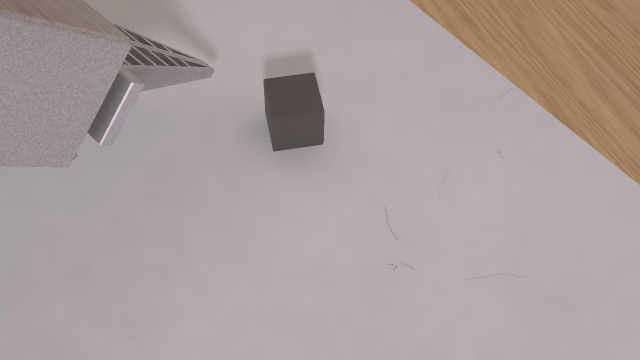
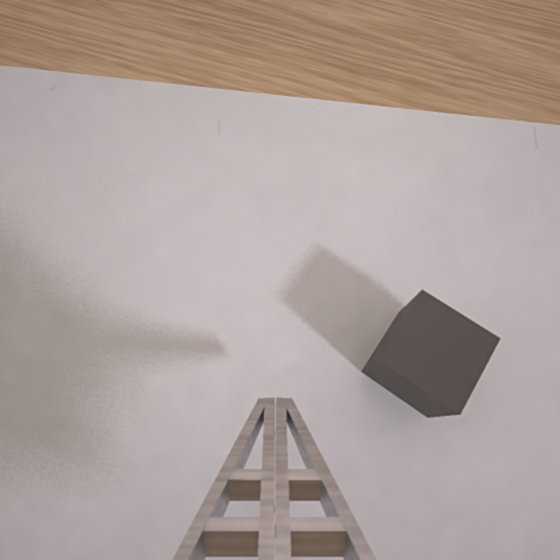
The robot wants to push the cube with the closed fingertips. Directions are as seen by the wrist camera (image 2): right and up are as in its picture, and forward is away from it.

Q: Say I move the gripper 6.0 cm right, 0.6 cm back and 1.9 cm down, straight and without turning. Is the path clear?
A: Yes
